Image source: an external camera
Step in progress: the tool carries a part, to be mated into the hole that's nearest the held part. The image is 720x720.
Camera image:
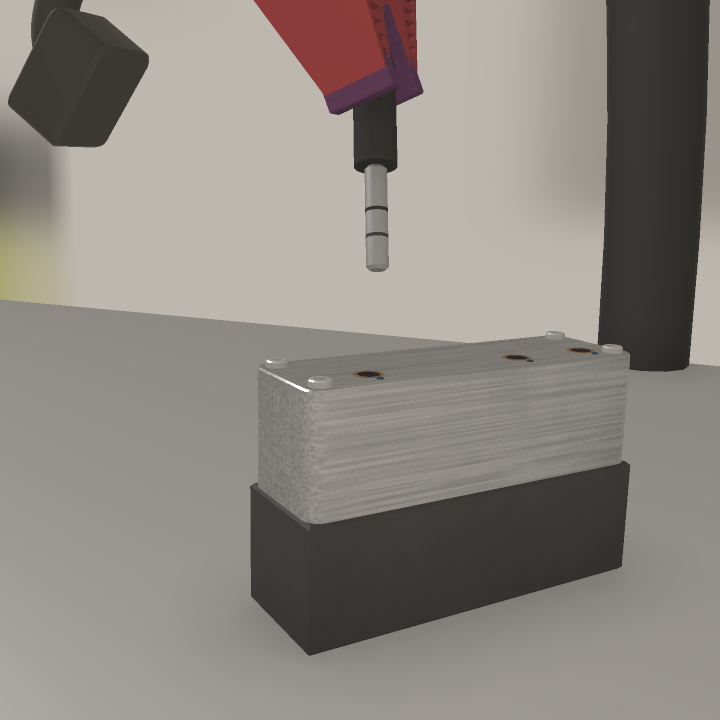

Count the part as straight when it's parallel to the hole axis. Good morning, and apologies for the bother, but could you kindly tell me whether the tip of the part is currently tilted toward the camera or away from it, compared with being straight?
Toward
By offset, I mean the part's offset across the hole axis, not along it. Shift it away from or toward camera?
Toward
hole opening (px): (368, 374)
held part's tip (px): (377, 270)
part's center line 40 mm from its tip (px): (375, 133)
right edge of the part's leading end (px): (385, 270)
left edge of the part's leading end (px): (369, 270)
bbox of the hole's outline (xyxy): [356, 371, 380, 376]
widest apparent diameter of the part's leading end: 16 px
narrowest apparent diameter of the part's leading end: 4 px
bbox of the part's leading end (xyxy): [369, 268, 385, 272]
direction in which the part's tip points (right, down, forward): [0.01, 0.99, -0.15]
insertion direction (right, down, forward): [-0.02, 0.98, 0.20]
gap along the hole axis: 28.4 mm
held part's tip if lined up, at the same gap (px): (370, 272)
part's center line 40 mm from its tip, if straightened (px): (381, 121)
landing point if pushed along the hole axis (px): (375, 370)
